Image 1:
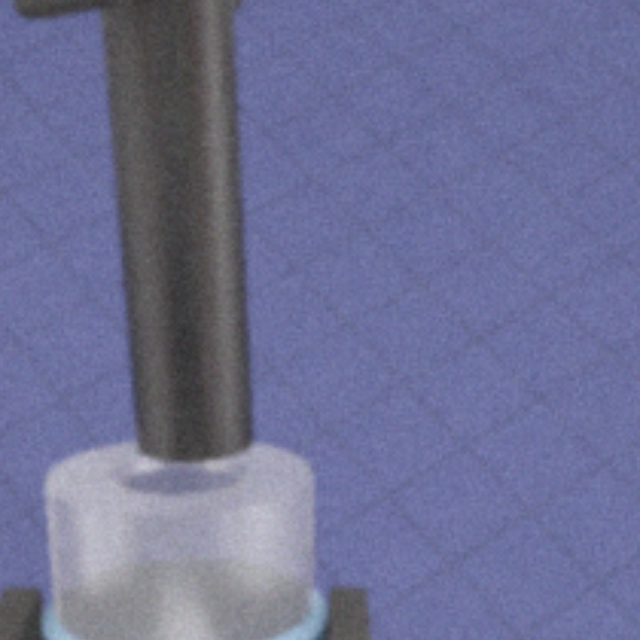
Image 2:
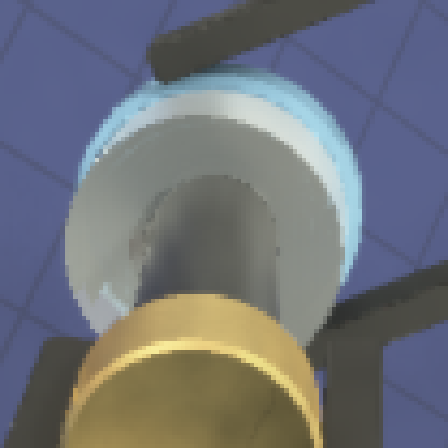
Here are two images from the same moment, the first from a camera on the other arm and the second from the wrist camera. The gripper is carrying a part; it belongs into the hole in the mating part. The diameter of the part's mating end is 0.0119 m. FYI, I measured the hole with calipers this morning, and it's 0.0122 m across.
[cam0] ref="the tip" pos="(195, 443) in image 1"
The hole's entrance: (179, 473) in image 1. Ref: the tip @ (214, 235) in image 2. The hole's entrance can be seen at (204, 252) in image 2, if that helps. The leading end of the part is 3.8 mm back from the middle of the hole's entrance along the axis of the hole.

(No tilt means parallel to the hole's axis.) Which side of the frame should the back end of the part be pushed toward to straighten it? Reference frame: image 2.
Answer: Left
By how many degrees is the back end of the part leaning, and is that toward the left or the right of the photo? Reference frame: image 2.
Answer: 3°, toward the right.
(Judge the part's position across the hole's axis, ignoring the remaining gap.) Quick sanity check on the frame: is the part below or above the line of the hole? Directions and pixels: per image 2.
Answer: Above
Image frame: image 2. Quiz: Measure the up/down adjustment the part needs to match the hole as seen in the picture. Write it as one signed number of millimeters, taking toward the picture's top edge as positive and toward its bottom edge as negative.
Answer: -2.6 mm
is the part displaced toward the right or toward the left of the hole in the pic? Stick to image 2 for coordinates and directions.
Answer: toward the right
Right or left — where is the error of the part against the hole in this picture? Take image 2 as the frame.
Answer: Right
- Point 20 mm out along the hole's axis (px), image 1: (171, 277)
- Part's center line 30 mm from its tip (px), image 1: (175, 133)
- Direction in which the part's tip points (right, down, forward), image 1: [0.03, 0.92, 0.39]
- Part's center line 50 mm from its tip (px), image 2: (197, 405)
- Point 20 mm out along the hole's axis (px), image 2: (184, 308)
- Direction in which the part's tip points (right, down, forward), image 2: [-0.08, -0.29, 0.95]
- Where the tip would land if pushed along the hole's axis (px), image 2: (217, 226)
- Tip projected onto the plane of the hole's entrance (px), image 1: (197, 479)
